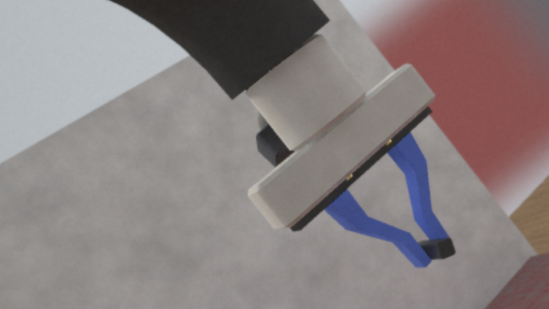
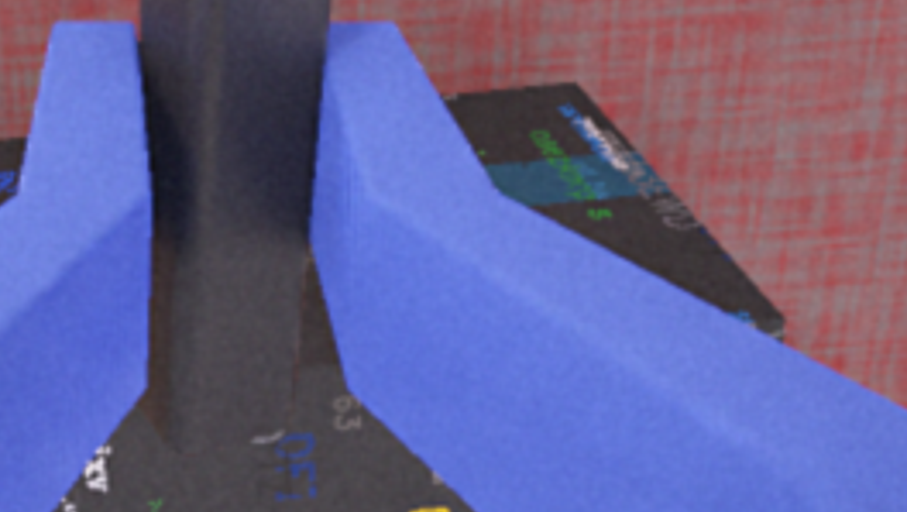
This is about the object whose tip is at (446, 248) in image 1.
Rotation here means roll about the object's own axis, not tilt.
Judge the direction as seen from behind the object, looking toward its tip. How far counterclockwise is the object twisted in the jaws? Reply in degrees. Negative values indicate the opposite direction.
+22
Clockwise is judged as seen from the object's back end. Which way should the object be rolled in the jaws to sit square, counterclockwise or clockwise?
clockwise
